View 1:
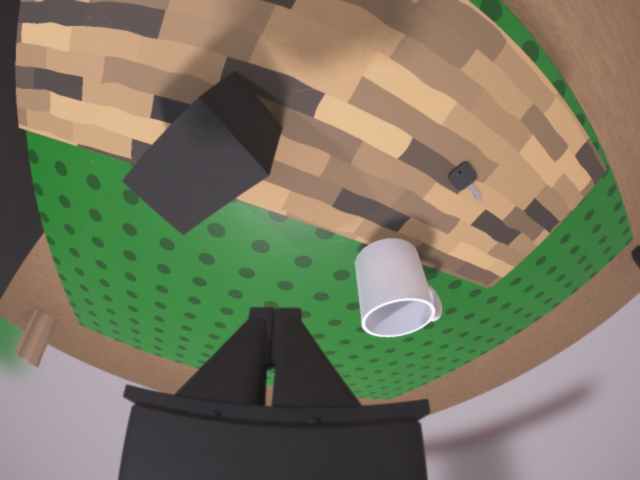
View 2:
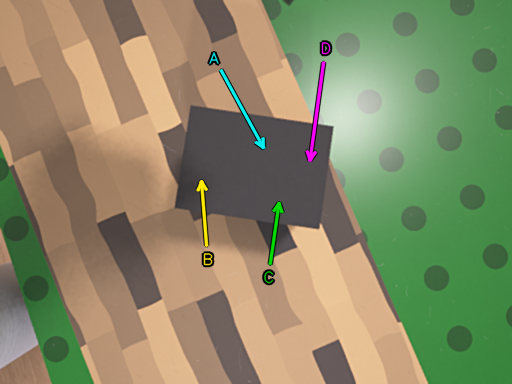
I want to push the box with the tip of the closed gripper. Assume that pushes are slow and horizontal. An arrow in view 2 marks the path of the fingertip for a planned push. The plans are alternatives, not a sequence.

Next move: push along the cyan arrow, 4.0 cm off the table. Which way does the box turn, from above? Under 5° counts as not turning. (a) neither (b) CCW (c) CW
c

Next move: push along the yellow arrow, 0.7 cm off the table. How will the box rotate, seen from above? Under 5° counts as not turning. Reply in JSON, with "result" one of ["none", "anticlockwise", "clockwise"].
{"result": "clockwise"}

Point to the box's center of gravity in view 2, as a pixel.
(254, 173)

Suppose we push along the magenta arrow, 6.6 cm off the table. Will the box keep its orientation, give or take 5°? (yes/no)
no
